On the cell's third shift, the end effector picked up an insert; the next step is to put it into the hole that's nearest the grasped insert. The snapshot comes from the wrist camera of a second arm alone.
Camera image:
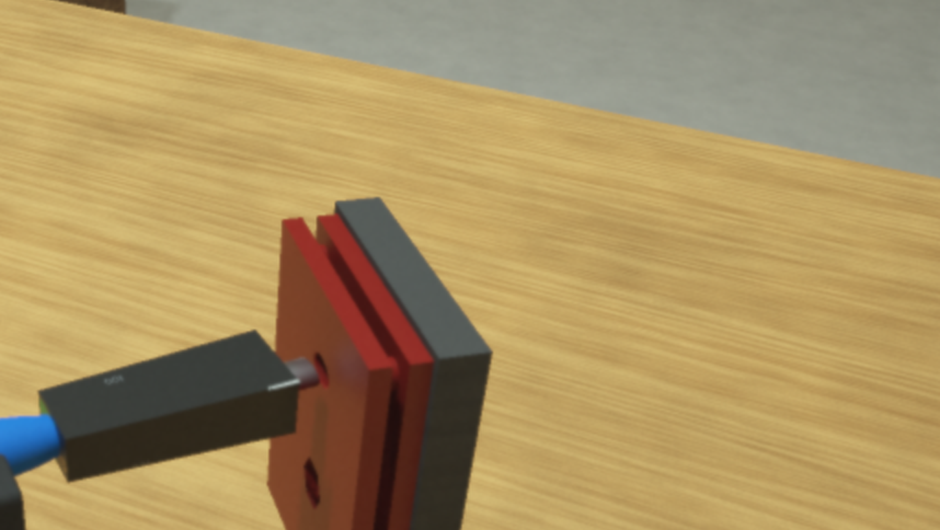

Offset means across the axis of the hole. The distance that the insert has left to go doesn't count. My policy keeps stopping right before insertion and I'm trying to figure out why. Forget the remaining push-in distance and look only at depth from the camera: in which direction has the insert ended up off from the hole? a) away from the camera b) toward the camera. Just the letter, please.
b
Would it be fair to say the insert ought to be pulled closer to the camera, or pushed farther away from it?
pushed
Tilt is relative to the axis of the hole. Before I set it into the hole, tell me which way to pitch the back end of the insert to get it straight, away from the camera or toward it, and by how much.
Away from the camera by 8.7°
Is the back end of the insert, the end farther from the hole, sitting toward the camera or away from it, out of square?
Toward the camera
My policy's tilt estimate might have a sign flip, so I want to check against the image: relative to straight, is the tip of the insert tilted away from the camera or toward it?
The tip is tilted away from the camera.
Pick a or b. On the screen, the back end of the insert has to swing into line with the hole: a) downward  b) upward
b
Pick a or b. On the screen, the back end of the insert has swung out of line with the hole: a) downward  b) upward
a
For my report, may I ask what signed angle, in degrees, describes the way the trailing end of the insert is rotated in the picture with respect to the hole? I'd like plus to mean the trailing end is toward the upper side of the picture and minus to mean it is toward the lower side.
-6.2°
